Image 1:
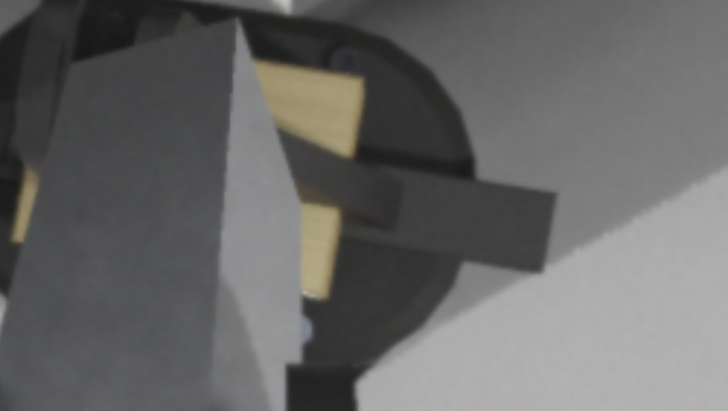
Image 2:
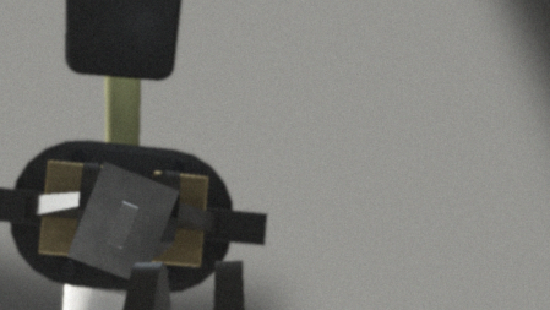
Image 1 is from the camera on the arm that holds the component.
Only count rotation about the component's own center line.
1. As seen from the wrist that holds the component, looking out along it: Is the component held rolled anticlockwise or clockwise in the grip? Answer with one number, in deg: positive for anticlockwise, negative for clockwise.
15.9

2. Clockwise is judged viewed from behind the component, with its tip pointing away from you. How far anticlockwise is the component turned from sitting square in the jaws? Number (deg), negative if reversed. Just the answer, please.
15.9

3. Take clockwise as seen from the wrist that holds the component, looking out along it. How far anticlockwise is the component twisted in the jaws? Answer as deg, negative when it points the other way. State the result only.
15.9

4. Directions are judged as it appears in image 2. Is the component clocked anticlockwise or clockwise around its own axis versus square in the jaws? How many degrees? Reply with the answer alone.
15.9° clockwise
